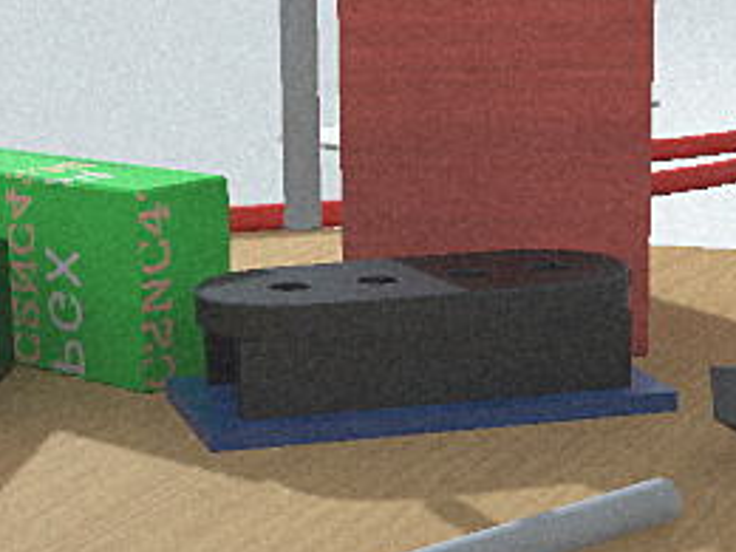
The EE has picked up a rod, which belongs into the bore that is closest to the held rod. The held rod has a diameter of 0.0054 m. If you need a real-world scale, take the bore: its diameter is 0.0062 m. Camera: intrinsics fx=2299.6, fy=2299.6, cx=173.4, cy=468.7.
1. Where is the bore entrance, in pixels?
(290, 286)
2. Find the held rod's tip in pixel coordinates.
(303, 228)
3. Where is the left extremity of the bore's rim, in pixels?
(269, 287)
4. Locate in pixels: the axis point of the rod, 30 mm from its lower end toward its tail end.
(298, 18)
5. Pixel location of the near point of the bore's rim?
(290, 290)
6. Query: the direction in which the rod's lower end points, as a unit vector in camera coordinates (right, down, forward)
[0.04, 0.96, 0.27]
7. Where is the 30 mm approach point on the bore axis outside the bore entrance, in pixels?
(285, 79)
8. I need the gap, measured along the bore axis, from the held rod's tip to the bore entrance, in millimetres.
8.6 mm
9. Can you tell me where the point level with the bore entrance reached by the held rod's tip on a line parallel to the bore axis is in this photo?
(304, 286)
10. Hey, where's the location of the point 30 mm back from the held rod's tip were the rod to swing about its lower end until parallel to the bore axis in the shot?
(298, 18)
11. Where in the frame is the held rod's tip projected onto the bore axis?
(288, 228)
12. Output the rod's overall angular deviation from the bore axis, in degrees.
0 degrees
